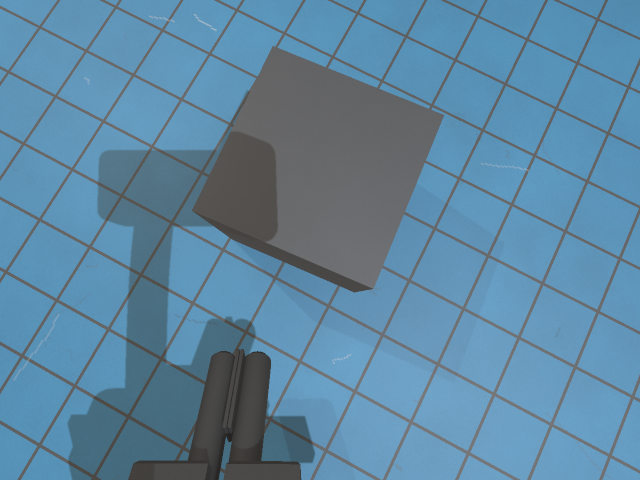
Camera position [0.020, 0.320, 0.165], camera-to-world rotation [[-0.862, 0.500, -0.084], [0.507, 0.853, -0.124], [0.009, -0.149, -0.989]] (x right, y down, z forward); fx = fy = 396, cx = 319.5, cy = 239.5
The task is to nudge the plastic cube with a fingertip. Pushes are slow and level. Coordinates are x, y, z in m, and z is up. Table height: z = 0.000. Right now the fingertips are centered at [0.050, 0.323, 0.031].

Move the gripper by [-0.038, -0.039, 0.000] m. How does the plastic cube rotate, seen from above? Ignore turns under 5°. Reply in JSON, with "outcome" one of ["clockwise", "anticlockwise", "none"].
{"outcome": "clockwise"}

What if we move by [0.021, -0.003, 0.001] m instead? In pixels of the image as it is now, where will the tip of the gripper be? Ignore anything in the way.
[181, 383]

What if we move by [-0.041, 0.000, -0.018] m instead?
[346, 293]

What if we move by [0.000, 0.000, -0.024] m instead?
[253, 348]

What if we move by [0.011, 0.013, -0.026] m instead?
[245, 392]

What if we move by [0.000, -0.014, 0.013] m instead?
[211, 323]
